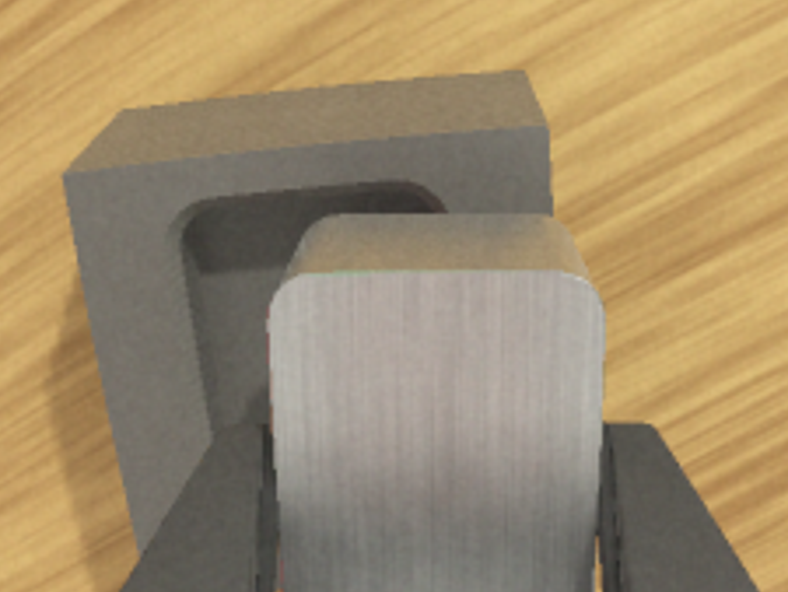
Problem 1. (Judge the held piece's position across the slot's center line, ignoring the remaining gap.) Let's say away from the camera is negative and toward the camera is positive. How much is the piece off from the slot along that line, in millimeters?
+4.4 mm
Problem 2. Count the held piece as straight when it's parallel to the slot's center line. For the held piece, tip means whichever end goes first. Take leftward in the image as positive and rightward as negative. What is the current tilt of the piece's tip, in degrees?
-2°
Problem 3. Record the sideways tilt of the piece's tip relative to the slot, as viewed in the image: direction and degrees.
Right, 2°
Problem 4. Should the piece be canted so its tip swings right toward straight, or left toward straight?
Left
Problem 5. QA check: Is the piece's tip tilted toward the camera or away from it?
The tip is tilted 6° away from the camera.
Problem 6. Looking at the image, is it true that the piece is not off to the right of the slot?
No
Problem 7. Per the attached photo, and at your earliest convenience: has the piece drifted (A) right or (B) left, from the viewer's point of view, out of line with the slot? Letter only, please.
A
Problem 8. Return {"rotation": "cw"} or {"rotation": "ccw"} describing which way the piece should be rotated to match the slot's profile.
{"rotation": "ccw"}
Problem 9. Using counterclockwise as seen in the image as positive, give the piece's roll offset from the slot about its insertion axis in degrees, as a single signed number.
-4
